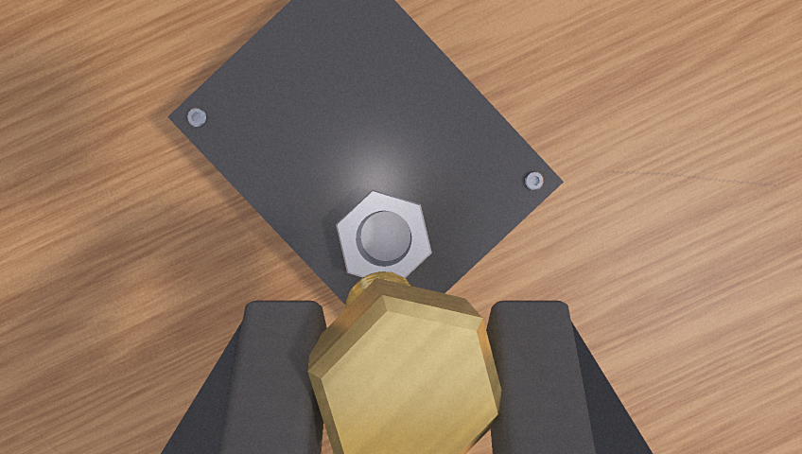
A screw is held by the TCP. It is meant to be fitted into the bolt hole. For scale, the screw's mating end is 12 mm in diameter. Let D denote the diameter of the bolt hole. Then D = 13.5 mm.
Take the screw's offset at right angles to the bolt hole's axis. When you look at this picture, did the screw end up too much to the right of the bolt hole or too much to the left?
right
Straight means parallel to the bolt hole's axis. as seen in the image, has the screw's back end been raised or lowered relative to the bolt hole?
it's been lowered.
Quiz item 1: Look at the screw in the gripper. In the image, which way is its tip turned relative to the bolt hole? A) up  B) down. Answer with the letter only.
A
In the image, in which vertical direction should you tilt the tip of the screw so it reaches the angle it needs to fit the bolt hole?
Down
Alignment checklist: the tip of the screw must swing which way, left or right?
right
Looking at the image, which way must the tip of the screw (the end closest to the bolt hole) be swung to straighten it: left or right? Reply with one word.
right
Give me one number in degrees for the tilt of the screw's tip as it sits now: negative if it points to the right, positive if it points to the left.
+7°
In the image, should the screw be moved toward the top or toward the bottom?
Top
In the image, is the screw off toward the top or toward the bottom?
Bottom
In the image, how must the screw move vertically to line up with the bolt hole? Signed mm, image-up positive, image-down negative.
+9.2 mm
